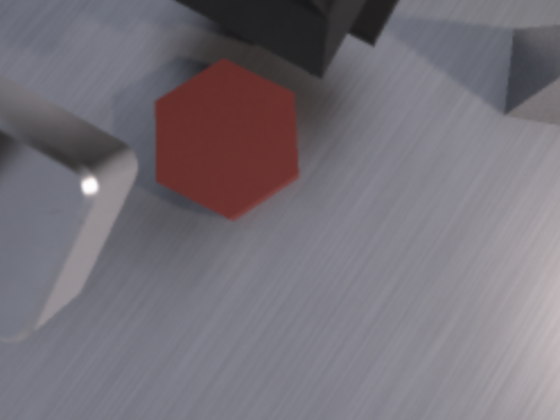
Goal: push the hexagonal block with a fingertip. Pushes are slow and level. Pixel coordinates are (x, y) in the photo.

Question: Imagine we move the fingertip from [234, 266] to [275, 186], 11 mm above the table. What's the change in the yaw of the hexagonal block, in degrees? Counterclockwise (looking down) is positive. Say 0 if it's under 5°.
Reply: 19

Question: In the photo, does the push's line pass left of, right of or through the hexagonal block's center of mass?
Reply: Right of it

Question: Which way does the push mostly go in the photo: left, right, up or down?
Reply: up
